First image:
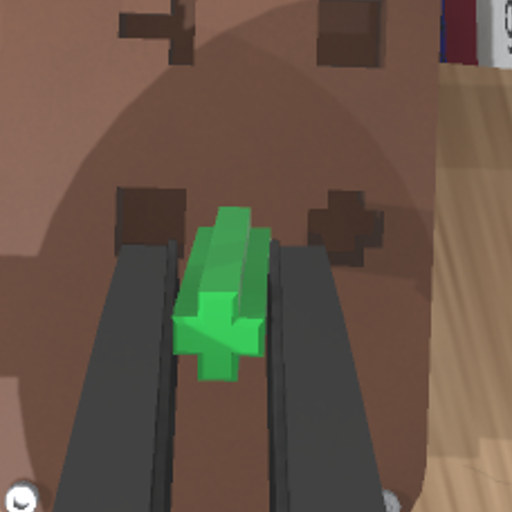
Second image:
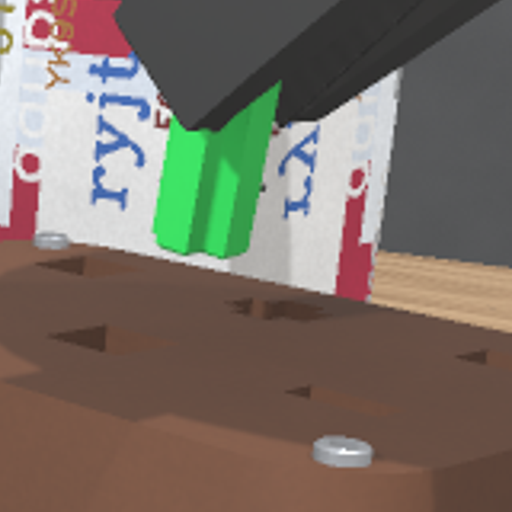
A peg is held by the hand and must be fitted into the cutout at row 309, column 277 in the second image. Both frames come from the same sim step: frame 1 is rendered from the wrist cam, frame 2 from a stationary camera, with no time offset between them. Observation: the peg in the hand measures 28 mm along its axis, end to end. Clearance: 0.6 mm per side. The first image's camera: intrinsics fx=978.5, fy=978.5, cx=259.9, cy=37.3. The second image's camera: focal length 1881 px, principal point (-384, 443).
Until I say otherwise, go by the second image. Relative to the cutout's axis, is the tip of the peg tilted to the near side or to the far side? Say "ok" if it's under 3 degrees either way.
far side

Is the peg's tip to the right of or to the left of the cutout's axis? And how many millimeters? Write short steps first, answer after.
Tip at (198, 246), cutout at (277, 309)
Gap along the axis ≈ 8.0 mm
Pushed straight in, it lands at (189, 326)
Its miss has a component of 85.4 px left
Scale that way ≈ 10.41 px/mm
Offset = 85.4 / 10.41 = 8.2 mm
So: left, 8.2 mm

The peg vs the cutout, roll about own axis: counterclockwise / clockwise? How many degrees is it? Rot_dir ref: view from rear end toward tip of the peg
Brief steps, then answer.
Across its tip, its midline runs from (167, 235) to (230, 257)
Matched to the cutout, that would run from (167, 235) to (229, 258)
So it's rolled about 1° counterclockwise
So: counterclockwise, 1 degree

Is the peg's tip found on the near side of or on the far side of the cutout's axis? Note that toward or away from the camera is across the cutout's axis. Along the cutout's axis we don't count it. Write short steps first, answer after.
The second image: tip at (198, 246), cutout at (277, 309)
The first image: tip at (234, 240), cutout at (345, 228)
Let g be the gap along the axis, d the offset away from the second image's camera, and s the offset to the right in the second image
s ≈ -8.2 mm
In the second image it looks 5.4 mm out along the axis: 0.98 g + 0.2 d = 5.4
In the first image it looks -12.3 mm across the axis (right is positive): 1.0 d + 0.07 s = -12.3
Solving: g = 7.9 mm, d = -11.7 mm
So: near side

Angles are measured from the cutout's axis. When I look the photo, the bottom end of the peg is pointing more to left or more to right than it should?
left

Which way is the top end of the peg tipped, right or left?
It's tipped right.
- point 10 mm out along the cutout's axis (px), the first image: (354, 244)
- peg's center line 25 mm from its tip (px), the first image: (220, 324)
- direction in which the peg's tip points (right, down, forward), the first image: [0.03, -0.12, 0.99]
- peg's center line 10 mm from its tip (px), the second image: (216, 146)
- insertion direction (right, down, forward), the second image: [-0.02, 0.96, 0.29]
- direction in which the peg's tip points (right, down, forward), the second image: [-0.05, 0.91, 0.41]
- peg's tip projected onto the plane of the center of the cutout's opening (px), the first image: (235, 228)

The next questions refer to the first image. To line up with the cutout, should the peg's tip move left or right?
right

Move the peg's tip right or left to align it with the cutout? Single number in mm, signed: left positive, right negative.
-14.4
